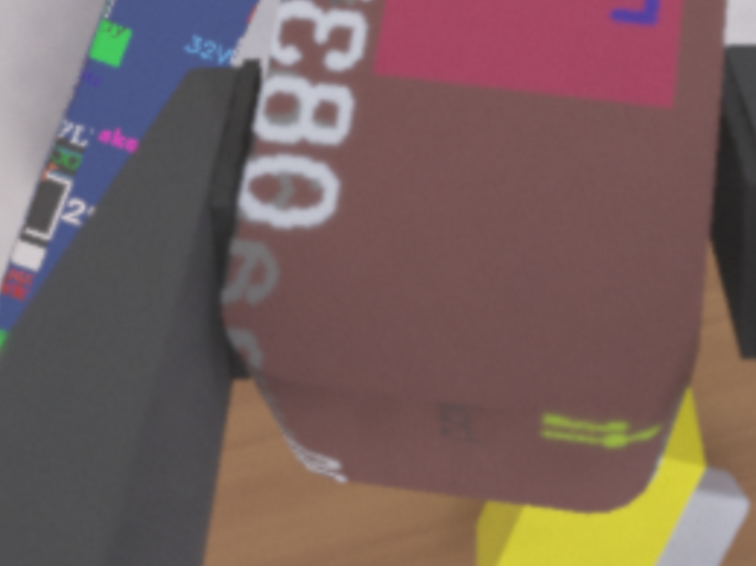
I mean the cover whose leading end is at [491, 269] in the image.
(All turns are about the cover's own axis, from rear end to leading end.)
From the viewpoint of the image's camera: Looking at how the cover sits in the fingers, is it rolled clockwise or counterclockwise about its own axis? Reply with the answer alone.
Clockwise
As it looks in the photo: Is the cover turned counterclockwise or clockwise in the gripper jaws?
Clockwise
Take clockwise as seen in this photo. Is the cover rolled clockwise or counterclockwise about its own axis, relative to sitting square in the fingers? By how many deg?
Clockwise, 10°
